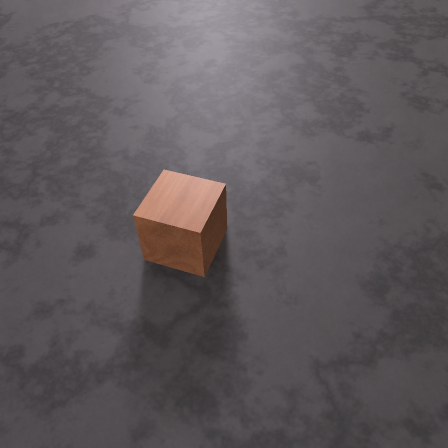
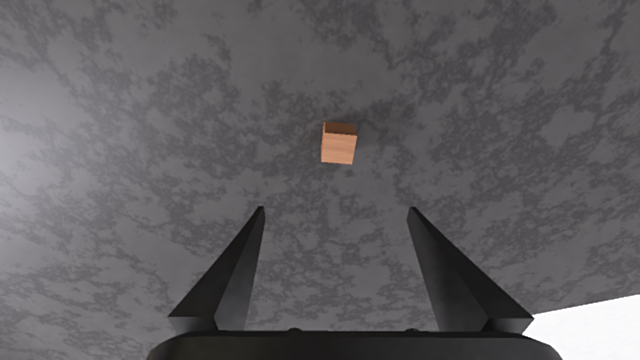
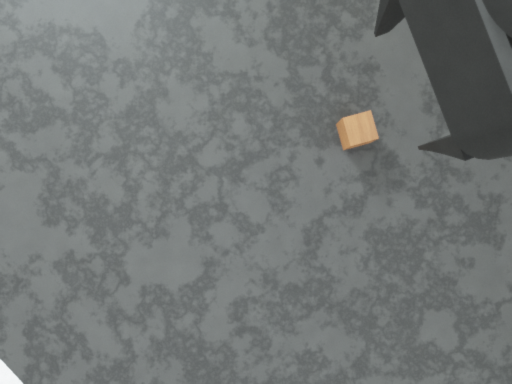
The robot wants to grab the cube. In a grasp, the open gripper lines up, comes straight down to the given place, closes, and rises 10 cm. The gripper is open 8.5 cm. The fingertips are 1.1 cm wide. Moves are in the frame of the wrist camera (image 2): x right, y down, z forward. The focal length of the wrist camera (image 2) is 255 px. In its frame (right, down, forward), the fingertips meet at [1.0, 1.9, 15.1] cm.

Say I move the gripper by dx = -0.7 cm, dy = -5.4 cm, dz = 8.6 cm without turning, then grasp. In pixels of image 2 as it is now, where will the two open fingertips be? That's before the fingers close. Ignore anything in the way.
[277, 142] and [369, 142]

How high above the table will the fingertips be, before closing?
2.5 cm

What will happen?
It's held firmly, and lifts cleanly.

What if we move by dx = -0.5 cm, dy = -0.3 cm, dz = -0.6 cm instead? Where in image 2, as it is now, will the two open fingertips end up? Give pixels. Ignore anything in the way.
[254, 207] and [403, 208]

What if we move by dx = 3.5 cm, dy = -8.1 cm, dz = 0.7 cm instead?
[323, 79] and [460, 80]

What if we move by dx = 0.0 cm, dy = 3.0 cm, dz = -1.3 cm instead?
[259, 271] and [416, 272]

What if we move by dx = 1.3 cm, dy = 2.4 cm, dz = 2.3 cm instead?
[291, 242] and [415, 243]

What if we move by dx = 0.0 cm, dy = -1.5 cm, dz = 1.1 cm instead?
[268, 186] and [402, 187]

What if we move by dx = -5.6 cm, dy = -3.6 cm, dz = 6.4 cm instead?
[215, 160] and [316, 161]

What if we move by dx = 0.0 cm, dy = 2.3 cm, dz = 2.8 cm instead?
[273, 239] and [394, 240]
